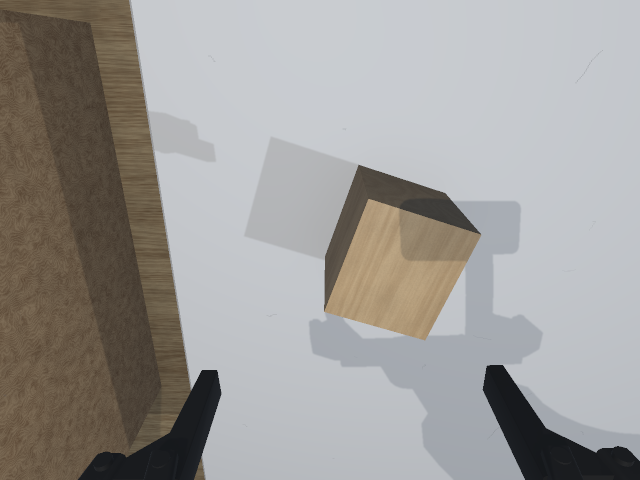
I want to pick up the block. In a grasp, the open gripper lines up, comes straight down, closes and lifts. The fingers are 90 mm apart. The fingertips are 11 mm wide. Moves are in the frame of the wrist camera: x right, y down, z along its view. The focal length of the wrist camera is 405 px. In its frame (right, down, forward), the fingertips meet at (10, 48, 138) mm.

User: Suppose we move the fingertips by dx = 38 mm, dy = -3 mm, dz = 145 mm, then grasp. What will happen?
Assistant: It slips out as the fingers close.

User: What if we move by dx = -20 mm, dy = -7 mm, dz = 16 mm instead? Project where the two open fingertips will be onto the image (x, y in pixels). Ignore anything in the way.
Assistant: (178, 350) and (414, 345)

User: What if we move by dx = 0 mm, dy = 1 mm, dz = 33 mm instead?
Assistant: (238, 356) and (452, 352)

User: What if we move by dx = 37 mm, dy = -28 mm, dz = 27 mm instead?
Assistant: (326, 292) and (548, 287)
